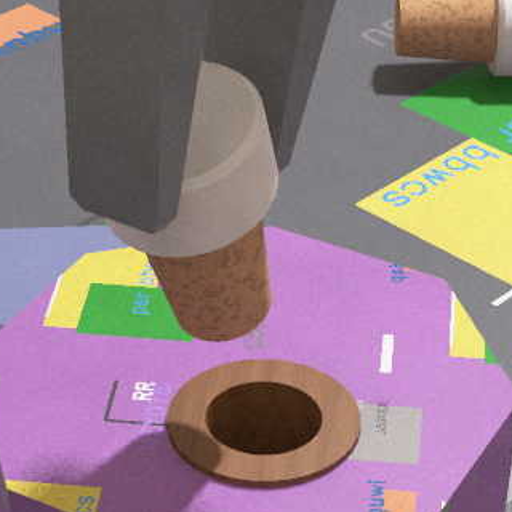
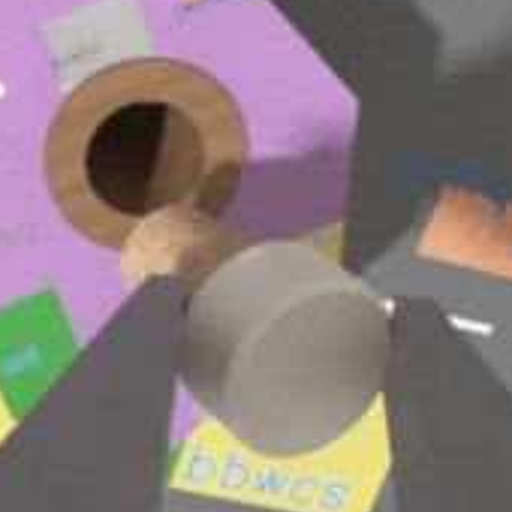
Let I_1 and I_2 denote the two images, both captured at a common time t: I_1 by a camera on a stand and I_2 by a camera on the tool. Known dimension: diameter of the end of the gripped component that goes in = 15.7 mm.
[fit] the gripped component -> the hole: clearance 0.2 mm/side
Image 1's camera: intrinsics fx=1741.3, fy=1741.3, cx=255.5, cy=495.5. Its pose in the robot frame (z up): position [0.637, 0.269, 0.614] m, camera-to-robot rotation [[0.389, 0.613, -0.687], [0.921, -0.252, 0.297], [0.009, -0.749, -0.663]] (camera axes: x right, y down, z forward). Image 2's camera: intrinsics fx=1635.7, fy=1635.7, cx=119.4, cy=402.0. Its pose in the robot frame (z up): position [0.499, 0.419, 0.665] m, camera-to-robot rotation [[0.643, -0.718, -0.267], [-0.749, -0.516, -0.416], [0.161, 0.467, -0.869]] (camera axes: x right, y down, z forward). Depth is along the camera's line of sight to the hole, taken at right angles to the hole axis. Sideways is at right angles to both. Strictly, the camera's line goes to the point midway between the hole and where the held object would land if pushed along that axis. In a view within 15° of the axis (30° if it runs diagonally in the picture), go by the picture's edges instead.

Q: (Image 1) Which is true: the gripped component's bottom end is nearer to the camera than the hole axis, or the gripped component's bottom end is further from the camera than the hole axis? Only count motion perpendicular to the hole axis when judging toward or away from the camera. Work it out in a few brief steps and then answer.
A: Image 1: tip at (223, 302), hole at (263, 417)
Image 2: tip at (168, 254), hole at (145, 159)
Let g be the gap along the axis, d the offset away from image 1's camera, and s the offset to the right in image 1
s ≈ -5.6 mm
In image 1 it looks 15.0 mm out along the axis: 0.78 g + 0.63 d + 0.01 s = 15.0
In image 2 it looks -2.9 mm across the axis (right is positive): -1.0 d - 0.01 s = -2.9
Solving: g = 16.9 mm, d = 3.0 mm
So: further

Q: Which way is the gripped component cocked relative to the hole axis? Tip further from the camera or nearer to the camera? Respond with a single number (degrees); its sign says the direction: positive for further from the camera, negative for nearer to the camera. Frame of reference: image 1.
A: 15

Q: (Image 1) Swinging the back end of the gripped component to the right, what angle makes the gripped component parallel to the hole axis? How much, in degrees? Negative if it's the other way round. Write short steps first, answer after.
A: Tip at (223, 302)
20 mm back along its center line: (192, 199)
If it were straight, that would be at (222, 170)
The difference has a component of 29.0 px to the left
At about 8.12 px/mm, that's 29.0 / 8.12 = 3.6 mm
Its back end leans asin(3.6 / 20) = 10° that way, so its tip points to the right
So: 10

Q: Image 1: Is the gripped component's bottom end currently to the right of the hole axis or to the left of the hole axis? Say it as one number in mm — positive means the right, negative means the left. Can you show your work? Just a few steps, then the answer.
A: Tip at (223, 302), hole at (263, 417)
Gap along the axis ≈ 17.0 mm
Pushed straight in, it lands at (223, 404)
Its miss has a component of 40.4 px to the left
Scale that way ≈ 7.27 px/mm
Offset = 40.4 / 7.27 = 5.6 mm
So: -5.6
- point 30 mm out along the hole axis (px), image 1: (266, 231)
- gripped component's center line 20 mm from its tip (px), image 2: (252, 322)
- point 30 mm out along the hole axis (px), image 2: (191, 247)
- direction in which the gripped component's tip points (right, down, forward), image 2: [-0.46, -0.46, 0.76]
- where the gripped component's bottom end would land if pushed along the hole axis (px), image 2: (144, 204)
